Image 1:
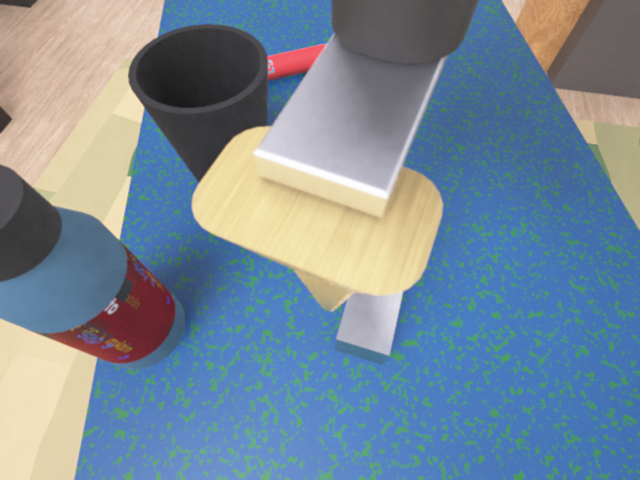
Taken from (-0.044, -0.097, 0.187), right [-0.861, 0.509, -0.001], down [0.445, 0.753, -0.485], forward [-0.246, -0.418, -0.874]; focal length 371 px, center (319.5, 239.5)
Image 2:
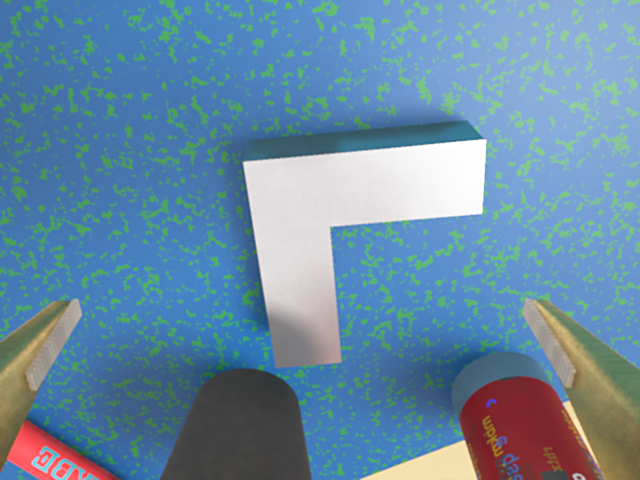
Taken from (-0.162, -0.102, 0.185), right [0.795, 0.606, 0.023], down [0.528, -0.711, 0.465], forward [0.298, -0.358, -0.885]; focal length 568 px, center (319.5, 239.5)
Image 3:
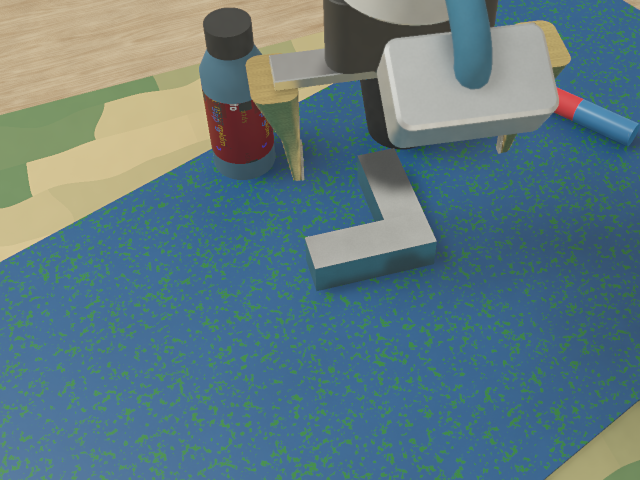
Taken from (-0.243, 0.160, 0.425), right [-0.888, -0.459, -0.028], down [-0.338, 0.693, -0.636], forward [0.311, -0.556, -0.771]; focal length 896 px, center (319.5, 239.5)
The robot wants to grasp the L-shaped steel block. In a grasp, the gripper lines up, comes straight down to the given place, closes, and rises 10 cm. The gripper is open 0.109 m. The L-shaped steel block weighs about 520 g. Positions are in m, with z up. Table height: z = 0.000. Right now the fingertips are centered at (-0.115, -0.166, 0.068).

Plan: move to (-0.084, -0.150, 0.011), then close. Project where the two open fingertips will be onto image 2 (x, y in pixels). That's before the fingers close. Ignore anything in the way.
(244, 223) and (562, 224)

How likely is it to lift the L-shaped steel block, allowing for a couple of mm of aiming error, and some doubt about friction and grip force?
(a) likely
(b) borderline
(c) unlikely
a
